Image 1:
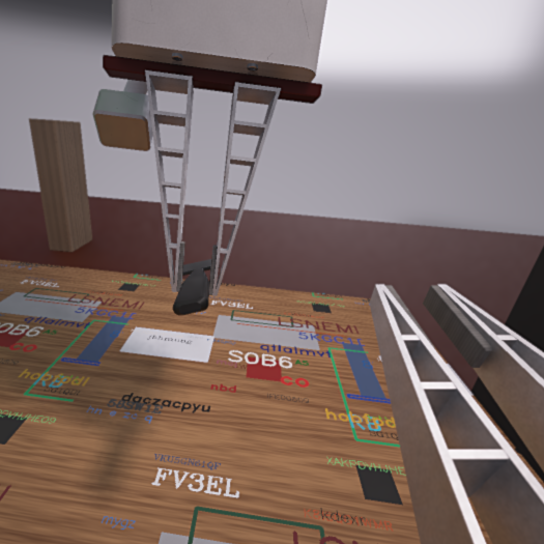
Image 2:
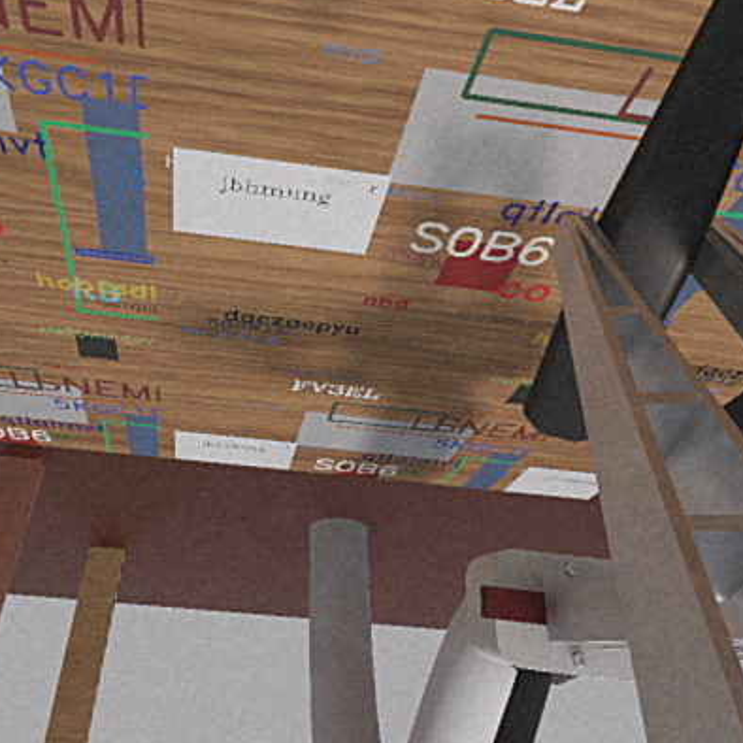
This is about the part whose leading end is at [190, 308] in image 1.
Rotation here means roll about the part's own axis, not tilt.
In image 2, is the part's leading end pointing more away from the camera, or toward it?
away
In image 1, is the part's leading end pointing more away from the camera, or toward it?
toward
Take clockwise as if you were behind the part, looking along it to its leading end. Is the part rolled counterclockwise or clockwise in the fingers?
clockwise
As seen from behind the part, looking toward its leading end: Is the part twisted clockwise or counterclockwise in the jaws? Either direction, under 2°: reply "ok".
clockwise
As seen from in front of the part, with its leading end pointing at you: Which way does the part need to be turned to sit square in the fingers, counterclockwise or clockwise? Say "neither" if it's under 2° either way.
clockwise
